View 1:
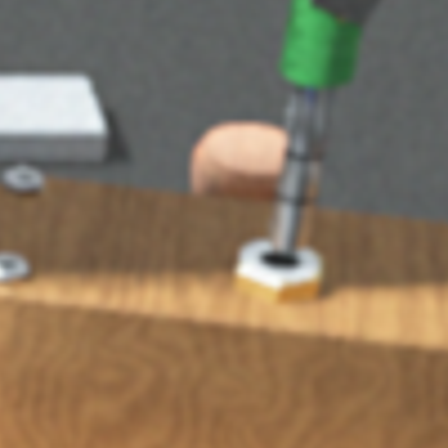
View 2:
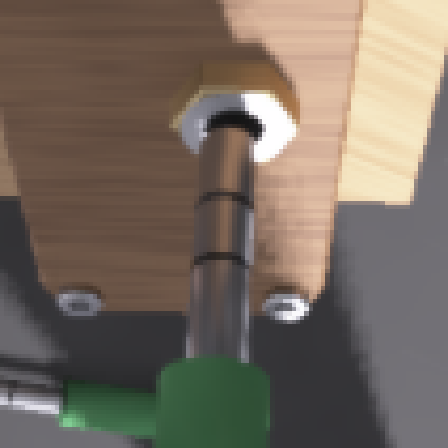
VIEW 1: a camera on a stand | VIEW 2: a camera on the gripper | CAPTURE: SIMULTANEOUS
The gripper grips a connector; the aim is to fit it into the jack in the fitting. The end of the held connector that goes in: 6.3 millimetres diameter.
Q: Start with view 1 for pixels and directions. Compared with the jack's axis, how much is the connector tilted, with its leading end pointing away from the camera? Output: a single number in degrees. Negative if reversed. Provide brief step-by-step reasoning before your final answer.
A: If it were straight, the connector would be seen about 62° from end-on
It's seen about 64° from end-on
Its rear end leans 64 - 62 = 2° away from the camera, so its leading end points towards the camera
=> -2
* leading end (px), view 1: (287, 247)
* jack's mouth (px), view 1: (280, 260)
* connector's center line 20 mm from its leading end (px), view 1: (307, 132)
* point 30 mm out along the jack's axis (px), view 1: (309, 88)
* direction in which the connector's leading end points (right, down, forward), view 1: [-0.05, 0.81, 0.59]
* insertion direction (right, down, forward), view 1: [-0.05, 0.79, 0.61]
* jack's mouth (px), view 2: (234, 129)
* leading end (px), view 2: (228, 139)
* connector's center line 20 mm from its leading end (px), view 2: (219, 296)
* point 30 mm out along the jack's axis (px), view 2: (232, 368)
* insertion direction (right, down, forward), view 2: [0.01, -0.92, 0.38]
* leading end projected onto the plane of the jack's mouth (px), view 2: (228, 124)
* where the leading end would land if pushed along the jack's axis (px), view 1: (285, 259)
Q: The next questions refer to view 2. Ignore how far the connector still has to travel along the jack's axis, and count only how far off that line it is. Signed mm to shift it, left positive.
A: -0.7 mm
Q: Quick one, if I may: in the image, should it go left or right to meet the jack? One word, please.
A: right
